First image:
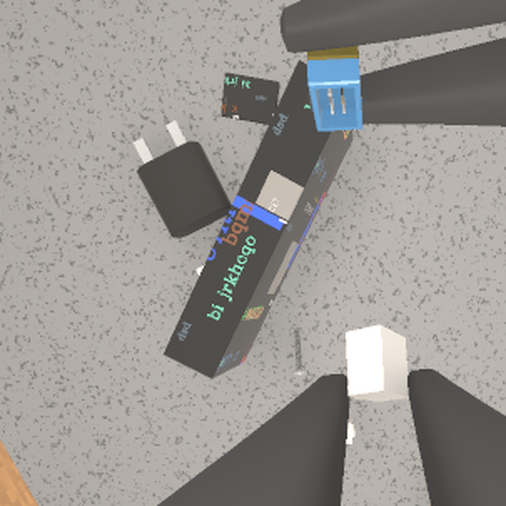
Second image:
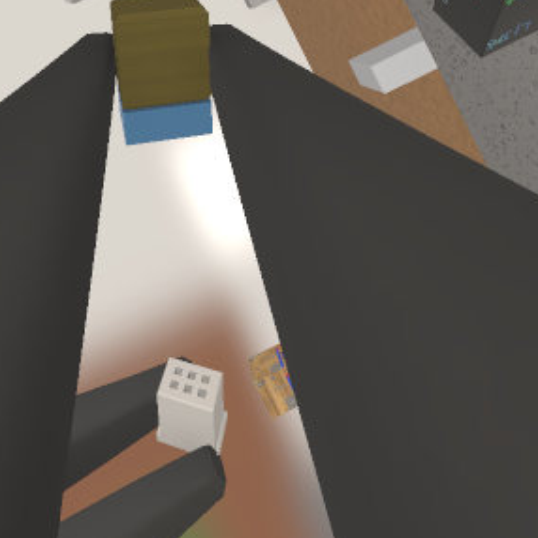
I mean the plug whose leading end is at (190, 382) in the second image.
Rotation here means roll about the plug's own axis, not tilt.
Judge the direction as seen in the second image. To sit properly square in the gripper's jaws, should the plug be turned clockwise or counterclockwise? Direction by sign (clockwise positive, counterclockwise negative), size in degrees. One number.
-28
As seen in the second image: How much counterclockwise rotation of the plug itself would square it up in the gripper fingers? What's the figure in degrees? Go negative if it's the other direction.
28
